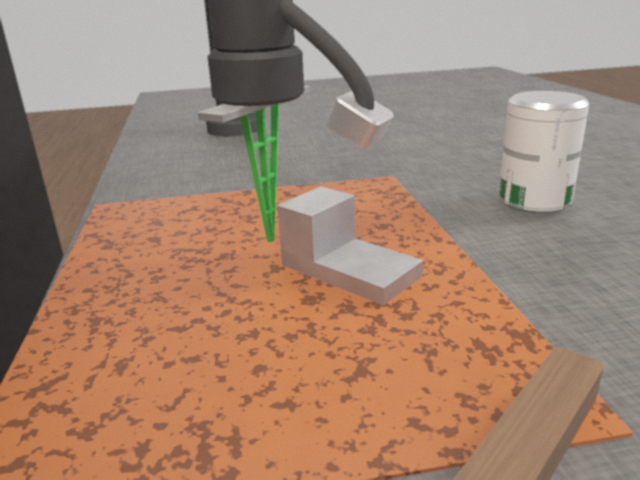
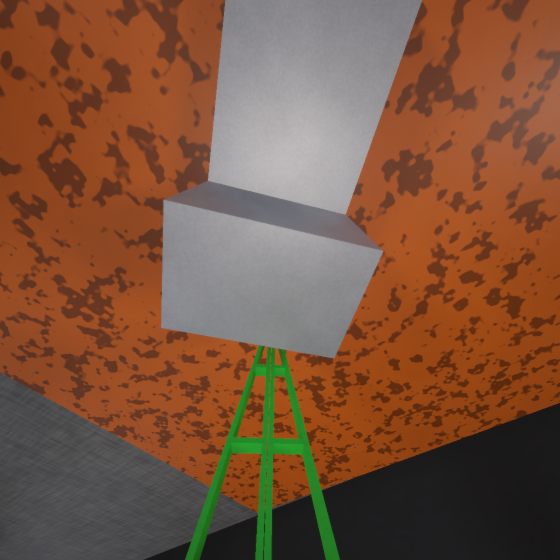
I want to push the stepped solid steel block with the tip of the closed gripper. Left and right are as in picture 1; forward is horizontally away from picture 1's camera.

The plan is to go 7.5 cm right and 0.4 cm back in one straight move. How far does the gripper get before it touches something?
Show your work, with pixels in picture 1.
Path of the gripper's tip: [270, 241] to [352, 240]
Height above the table: 0.9 cm to 0.9 cm
After 3.0 cm, a finger hits the stepped solid steel block at [297, 196].
Answer: About 3.0 cm
